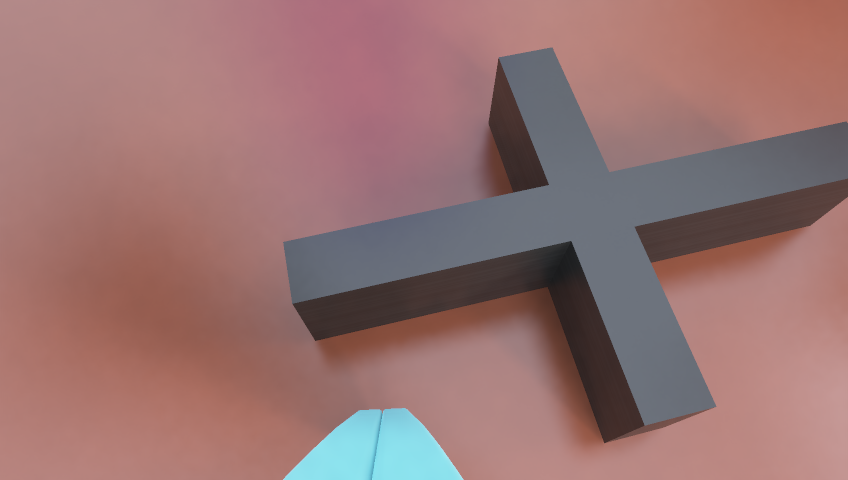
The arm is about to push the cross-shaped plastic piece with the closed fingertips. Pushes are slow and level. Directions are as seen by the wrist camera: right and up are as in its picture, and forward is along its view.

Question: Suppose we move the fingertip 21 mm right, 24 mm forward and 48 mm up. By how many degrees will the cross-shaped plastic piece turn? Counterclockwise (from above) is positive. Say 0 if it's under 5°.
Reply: -16
